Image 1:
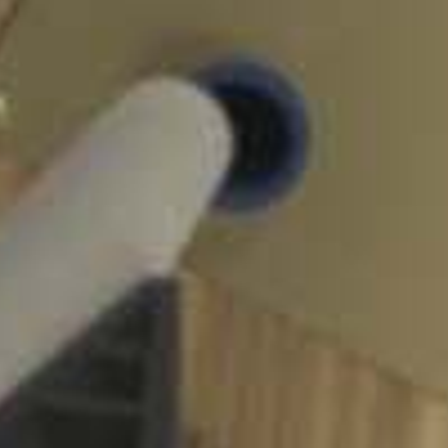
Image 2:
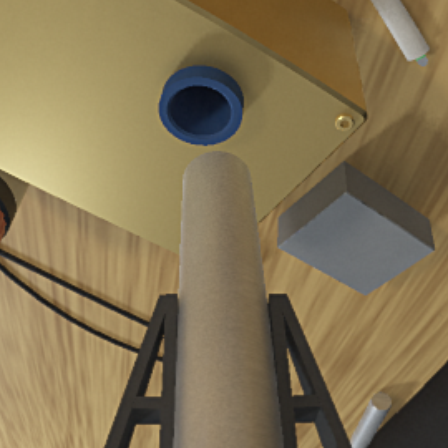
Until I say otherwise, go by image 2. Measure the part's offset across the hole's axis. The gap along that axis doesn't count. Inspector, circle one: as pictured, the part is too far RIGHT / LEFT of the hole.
Right
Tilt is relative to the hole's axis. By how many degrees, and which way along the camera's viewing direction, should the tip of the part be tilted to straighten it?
10° toward the camera
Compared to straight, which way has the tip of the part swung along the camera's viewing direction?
Away from the camera
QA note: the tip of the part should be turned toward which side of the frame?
Right
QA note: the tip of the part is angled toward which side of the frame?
Left
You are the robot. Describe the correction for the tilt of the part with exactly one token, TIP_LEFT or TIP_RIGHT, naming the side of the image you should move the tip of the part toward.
TIP_RIGHT
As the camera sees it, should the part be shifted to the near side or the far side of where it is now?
the near side
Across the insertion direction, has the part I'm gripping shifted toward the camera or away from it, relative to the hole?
It has shifted away from the camera.
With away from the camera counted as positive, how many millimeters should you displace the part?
-3 mm
